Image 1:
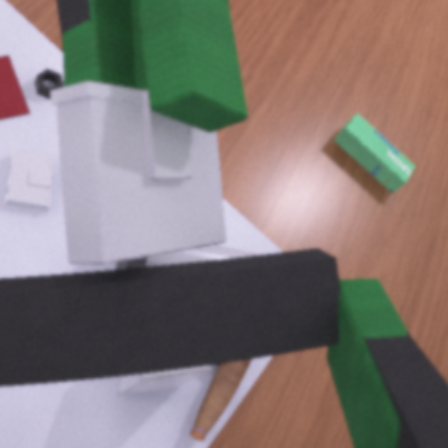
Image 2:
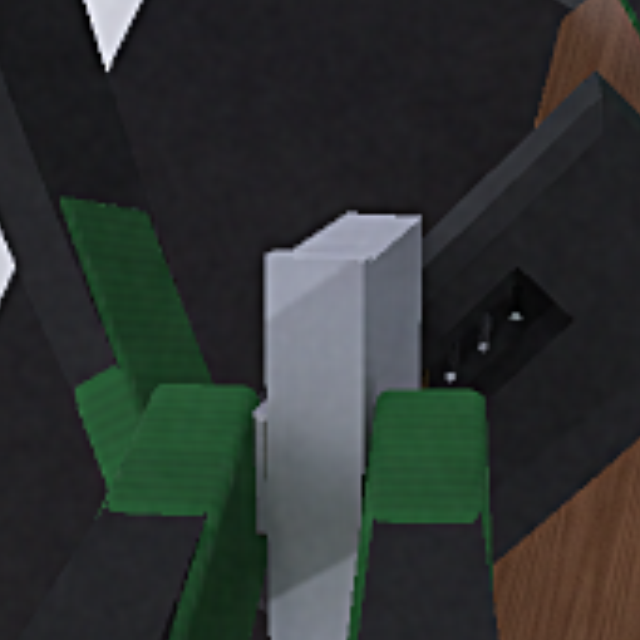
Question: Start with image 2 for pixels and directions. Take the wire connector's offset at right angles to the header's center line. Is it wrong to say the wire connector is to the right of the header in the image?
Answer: Yes

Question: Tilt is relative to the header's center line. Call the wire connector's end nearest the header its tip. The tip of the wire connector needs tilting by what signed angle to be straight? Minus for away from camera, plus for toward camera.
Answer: +5°

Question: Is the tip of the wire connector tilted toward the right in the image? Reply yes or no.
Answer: yes

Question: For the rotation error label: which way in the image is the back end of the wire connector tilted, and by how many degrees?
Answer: Left, 7°

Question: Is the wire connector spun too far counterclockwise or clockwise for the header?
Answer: Counterclockwise

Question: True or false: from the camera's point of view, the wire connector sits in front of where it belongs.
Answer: True

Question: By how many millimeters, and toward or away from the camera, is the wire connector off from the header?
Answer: 2.1 mm toward the camera.
